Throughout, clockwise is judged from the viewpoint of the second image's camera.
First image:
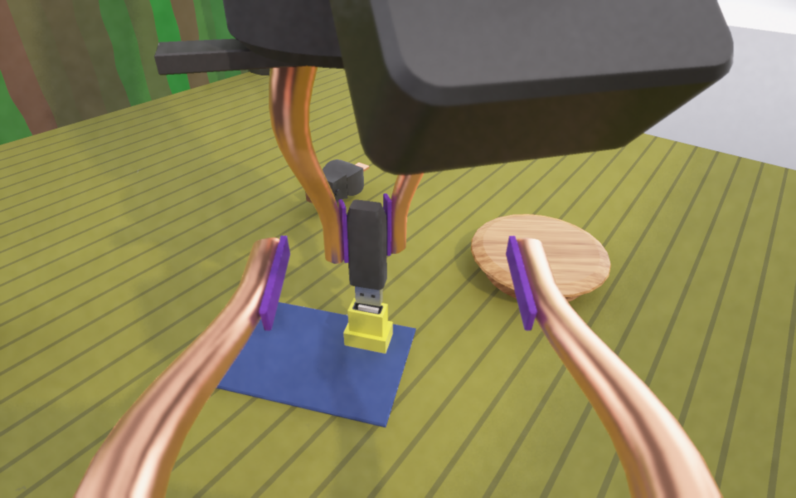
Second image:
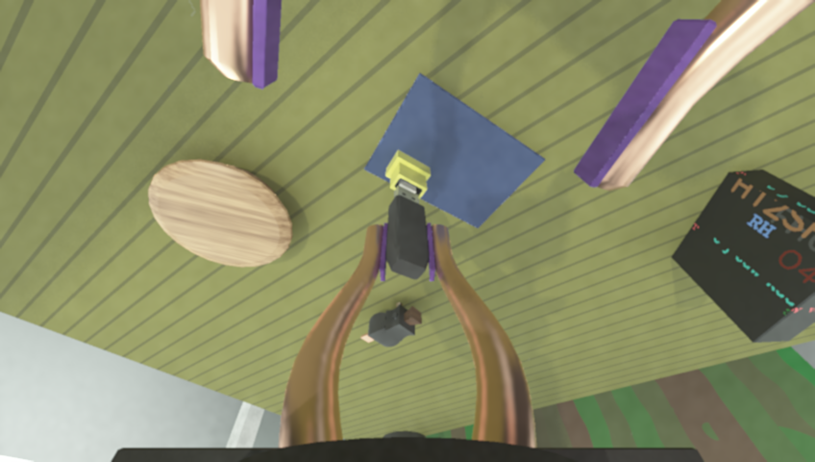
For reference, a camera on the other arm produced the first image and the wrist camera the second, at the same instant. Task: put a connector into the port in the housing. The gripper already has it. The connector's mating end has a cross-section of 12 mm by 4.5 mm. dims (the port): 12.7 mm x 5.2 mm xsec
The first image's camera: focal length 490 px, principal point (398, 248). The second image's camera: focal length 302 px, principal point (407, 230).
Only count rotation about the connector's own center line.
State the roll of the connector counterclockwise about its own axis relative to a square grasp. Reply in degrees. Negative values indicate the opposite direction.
-30
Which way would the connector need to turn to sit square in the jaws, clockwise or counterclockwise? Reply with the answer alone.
counterclockwise
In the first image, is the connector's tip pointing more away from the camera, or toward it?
away
